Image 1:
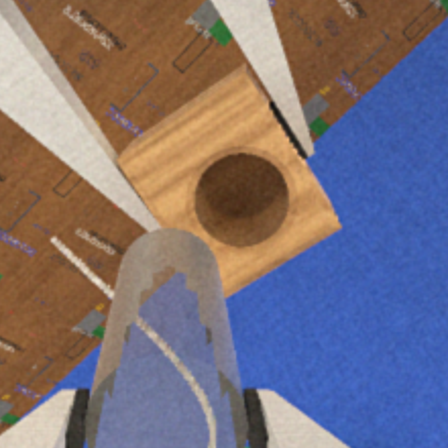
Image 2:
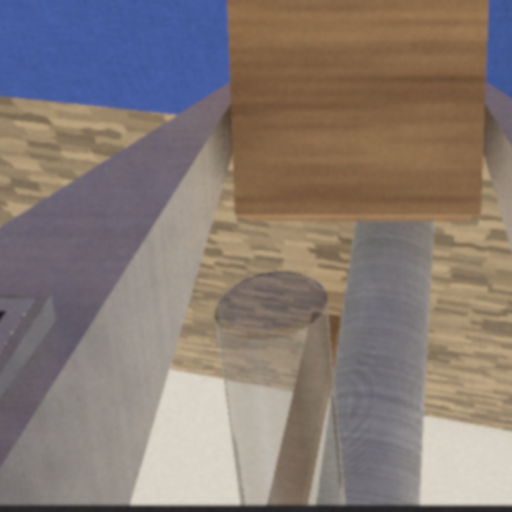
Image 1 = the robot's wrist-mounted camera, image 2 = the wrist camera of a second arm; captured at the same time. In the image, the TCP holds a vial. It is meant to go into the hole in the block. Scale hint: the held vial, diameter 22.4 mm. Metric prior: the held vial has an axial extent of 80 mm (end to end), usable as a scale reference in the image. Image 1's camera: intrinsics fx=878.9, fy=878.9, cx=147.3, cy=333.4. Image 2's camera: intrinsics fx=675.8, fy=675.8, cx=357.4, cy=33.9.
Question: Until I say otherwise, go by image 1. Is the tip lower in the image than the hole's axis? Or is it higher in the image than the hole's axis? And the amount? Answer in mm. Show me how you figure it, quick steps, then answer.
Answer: Tip at (169, 276), hole at (241, 202)
Gap along the axis ≈ 28.6 mm
Pushed straight in, it lands at (178, 244)
Its miss has a component of 43.6 px toward the bottom of the picture
Scale that way ≈ 3.91 px/mm
Offset = 43.6 / 3.91 = 11.2 mm
=> lower, 11.2 mm

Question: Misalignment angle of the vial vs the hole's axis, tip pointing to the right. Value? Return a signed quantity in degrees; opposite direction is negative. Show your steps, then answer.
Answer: Tip at (169, 276)
50 mm back along its center line: (167, 353)
If it were straight, that would be at (146, 358)
The difference has a component of 21.2 px to the right
At about 5.85 px/mm, that's 21.2 / 5.85 = 3.6 mm
Its tail end leans asin(3.6 / 50) = 4° that way, so its tip points to the left
=> -4

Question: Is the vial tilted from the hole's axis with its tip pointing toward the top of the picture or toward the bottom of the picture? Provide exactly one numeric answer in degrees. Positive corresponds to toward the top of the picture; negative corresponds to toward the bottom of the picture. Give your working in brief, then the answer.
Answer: Tip at (169, 276)
50 mm back along its center line: (167, 353)
If it were straight, that would be at (146, 358)
The difference has a component of 6.0 px toward the top of the picture
At about 5.46 px/mm, that's 6.0 / 5.46 = 1.1 mm
Its tail end leans asin(1.1 / 50) = 1° that way, so its tip points toward the bottom of the picture
=> -1
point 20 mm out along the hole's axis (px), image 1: (241, 220)
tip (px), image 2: (270, 299)
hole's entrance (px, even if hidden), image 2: (366, 166)
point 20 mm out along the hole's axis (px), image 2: (366, 261)
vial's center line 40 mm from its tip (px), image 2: (289, 466)
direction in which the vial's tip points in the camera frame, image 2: [-0.07, -0.98, -0.21]
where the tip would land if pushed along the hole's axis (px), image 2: (267, 165)
